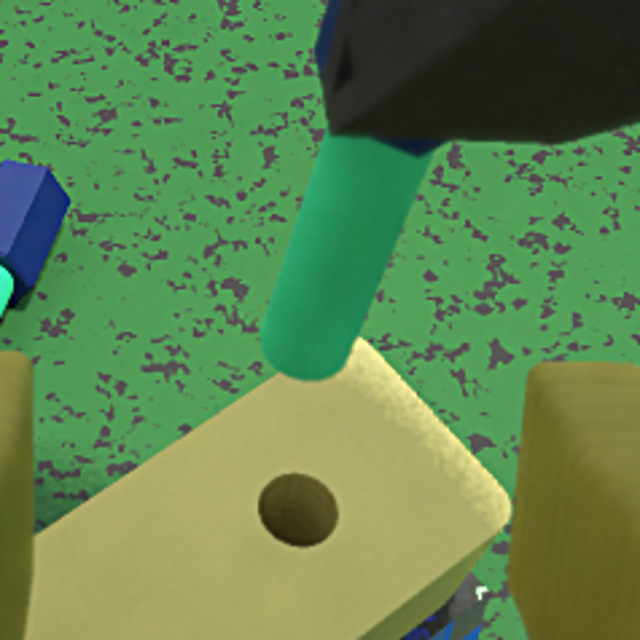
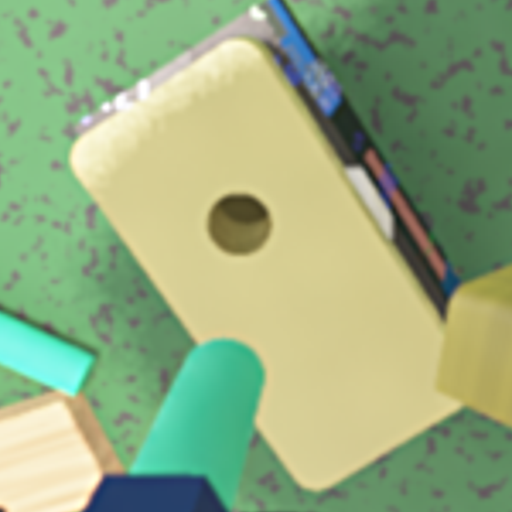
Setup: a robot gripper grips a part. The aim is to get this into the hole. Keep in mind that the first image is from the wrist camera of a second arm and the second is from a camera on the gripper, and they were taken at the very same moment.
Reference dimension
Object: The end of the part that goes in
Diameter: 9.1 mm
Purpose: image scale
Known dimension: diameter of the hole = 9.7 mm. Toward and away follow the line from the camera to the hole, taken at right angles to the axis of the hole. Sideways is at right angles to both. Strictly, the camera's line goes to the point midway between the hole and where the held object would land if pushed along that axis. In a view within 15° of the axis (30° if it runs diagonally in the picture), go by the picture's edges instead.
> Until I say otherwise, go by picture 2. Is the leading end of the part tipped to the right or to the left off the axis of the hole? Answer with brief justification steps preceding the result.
Leading end at [224, 376]
20 mm back along its center line: [195, 453]
If it were straight, that would be at [209, 453]
The difference has a component of 14.5 px to the left
At about 11.06 px/mm, that's 14.5 / 11.06 = 1.3 mm
Its back end leans asin(1.3 / 20) = 4° that way, so its leading end points to the right
Answer: Right

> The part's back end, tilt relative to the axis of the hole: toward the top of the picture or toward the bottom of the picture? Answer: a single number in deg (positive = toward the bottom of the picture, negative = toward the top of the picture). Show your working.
Leading end at [224, 376]
20 mm back along its center line: [195, 453]
If it were straight, that would be at [209, 453]
The difference has a component of 0.2 px toward the bottom of the picture
At about 10.17 px/mm, that's 0.2 / 10.17 = 0.0 mm
Its back end leans asin(0.0 / 20) = 0° that way
Answer: 0

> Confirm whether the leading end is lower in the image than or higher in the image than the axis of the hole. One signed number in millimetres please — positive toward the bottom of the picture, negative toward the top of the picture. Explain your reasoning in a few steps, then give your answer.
Leading end at [224, 376], hole at [239, 224]
Gap along the axis ≈ 40.9 mm
Pushed straight in, it lands at [243, 279]
Its miss has a component of 55.2 px toward the bottom of the picture
Scale that way ≈ 6.6 px/mm
Offset = 55.2 / 6.6 = 8.4 mm
Answer: 8.4
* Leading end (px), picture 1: [305, 342]
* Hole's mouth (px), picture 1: [298, 509]
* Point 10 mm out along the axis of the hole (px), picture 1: [317, 472]
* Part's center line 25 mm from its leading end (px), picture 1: [364, 182]
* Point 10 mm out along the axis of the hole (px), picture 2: [235, 239]
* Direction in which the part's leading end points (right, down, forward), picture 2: [0.02, -0.25, 0.97]
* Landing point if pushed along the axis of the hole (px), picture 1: [229, 516]
